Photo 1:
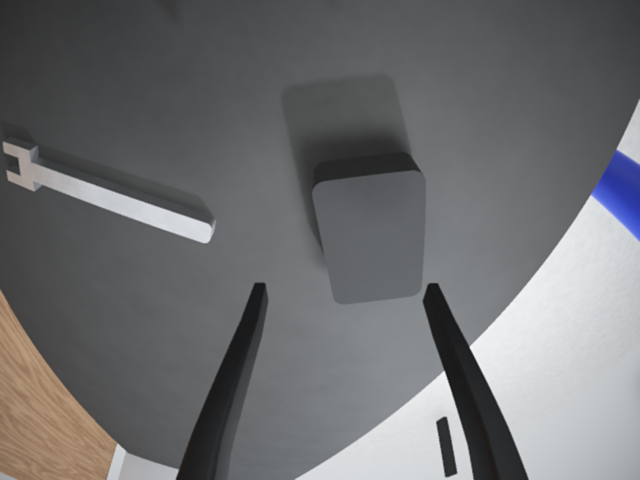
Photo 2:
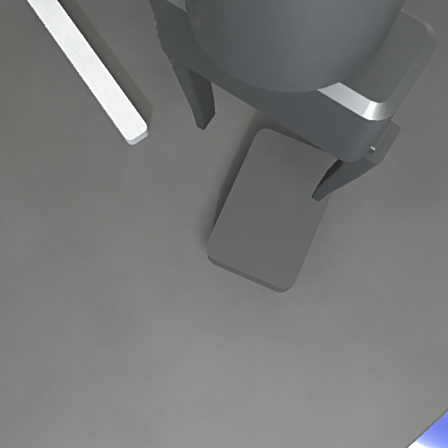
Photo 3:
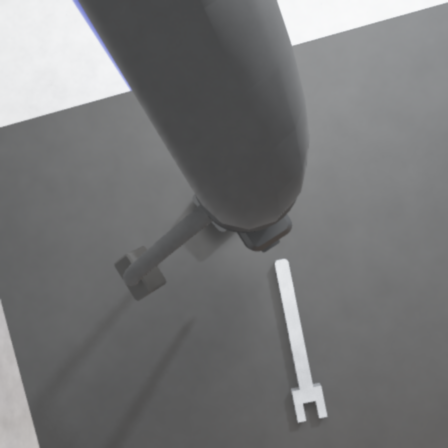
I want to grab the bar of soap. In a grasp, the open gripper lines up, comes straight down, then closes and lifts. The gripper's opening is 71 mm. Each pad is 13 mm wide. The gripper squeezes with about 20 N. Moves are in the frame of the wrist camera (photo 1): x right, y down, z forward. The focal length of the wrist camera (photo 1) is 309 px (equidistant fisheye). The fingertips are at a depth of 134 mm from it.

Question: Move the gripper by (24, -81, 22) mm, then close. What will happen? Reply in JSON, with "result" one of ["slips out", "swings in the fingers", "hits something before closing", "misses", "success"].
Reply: {"result": "misses"}

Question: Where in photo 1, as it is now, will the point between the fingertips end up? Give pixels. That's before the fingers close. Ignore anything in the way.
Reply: (387, 133)
